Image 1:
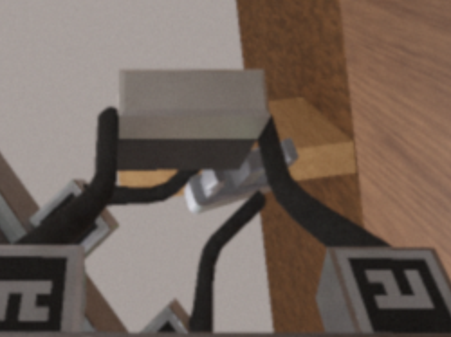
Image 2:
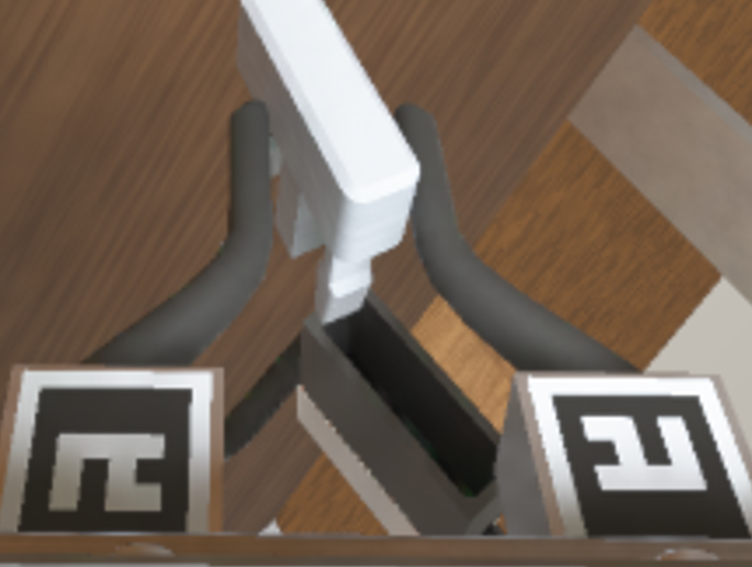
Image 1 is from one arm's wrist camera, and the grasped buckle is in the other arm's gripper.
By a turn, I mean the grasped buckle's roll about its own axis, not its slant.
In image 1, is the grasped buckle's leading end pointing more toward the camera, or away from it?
toward
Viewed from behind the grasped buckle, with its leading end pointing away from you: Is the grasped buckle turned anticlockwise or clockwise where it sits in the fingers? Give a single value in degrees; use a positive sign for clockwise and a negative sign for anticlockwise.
-24
